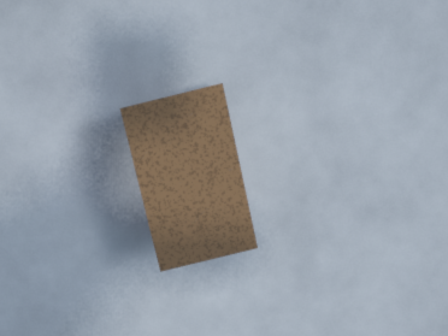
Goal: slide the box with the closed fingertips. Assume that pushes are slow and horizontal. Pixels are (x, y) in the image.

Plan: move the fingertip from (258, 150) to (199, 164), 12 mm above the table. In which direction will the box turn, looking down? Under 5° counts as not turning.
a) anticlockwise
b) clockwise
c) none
c
